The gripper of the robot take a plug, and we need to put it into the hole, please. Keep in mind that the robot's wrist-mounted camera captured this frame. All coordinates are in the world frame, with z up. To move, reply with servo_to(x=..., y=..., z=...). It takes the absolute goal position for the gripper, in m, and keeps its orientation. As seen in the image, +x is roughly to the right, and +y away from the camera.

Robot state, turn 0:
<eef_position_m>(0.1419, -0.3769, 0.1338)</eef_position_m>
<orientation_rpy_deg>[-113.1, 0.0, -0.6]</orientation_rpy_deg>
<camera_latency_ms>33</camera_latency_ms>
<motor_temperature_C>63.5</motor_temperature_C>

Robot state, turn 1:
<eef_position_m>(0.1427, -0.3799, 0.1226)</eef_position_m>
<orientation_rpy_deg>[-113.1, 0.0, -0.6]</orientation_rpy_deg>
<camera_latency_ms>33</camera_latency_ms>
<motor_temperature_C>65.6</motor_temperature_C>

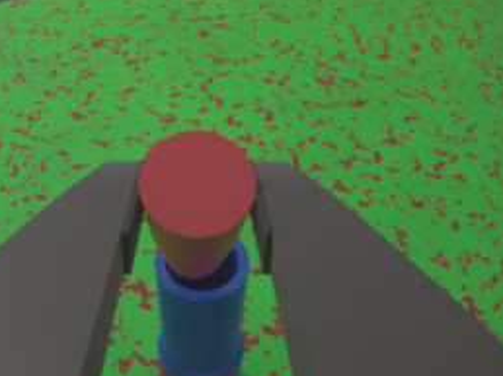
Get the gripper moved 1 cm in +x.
servo_to(x=0.1527, y=-0.3799, z=0.1226)
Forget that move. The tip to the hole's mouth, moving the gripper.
servo_to(x=0.1449, y=-0.3757, z=0.1121)
